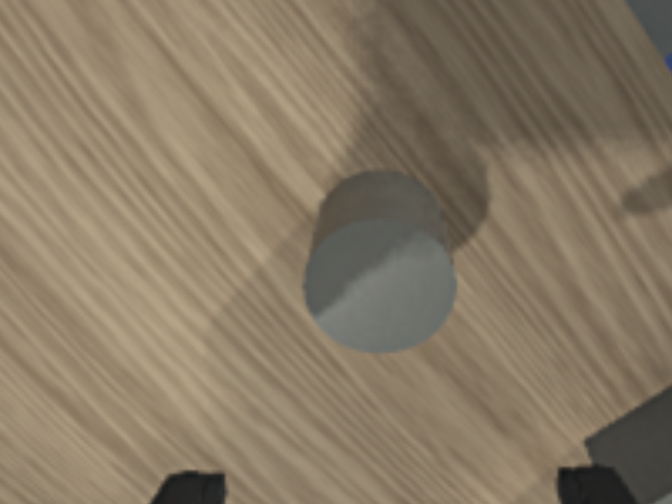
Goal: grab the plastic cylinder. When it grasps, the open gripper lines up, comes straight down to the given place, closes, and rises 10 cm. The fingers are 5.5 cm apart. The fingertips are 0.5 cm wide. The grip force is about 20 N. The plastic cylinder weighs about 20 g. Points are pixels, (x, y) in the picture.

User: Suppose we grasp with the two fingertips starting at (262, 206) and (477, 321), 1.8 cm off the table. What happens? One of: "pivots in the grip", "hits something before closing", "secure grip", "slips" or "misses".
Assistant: secure grip
